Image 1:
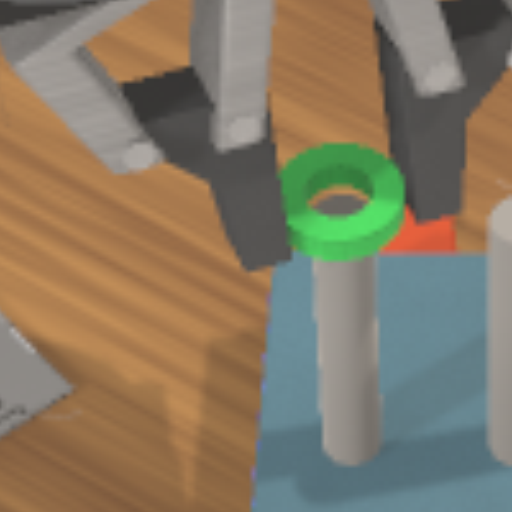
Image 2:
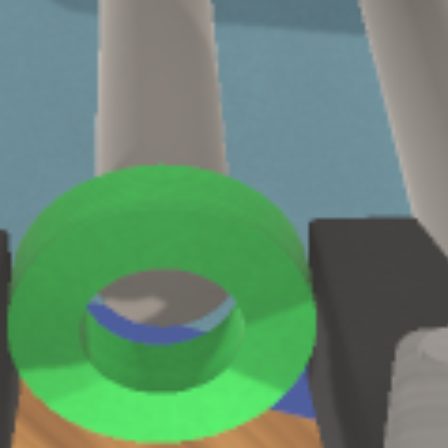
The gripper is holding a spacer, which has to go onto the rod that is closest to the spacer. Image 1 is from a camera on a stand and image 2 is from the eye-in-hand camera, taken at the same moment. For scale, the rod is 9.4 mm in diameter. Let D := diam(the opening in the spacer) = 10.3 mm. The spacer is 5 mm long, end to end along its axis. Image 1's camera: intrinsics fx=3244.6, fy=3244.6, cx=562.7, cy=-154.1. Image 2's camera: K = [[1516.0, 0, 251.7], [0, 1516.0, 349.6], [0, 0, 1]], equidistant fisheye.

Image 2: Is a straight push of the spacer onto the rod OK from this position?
Yes. It's lined up and straight, so guide it straight on.
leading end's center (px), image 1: (339, 212)
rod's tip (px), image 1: (342, 217)
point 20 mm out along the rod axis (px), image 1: (338, 125)
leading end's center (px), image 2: (160, 284)
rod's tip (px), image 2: (165, 272)
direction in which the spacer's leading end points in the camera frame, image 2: [-0.07, -0.67, 0.74]
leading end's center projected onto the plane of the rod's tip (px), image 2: (159, 272)
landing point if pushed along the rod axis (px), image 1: (340, 218)
